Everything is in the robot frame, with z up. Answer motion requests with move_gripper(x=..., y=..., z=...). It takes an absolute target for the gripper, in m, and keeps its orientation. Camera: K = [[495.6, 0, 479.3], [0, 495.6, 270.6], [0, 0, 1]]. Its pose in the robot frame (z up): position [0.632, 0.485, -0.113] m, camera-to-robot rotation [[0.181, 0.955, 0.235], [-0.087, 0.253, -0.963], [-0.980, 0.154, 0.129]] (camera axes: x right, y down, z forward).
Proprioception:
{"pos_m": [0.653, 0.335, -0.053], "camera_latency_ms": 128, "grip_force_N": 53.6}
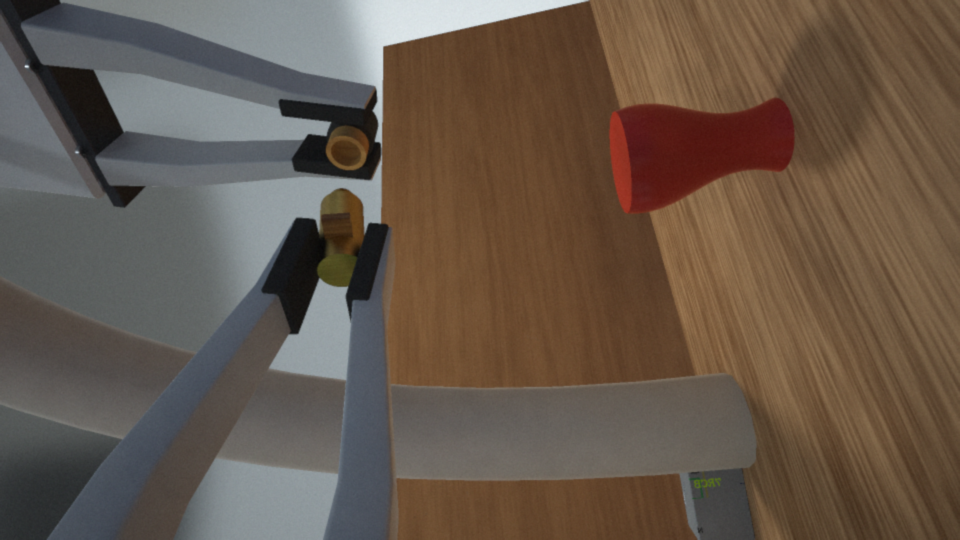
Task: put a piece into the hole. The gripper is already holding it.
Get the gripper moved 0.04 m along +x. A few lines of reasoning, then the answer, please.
Now at [0.653, 0.335, -0.053]
Move by [0.040, 0.000, 0.000]
x: 0.653 + 0.040 = 0.693
y: 0.335 + 0.000 = 0.335
z: -0.053 + 0.000 = -0.053
Answer: move_gripper(x=0.693, y=0.335, z=-0.053)
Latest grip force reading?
53.6 N
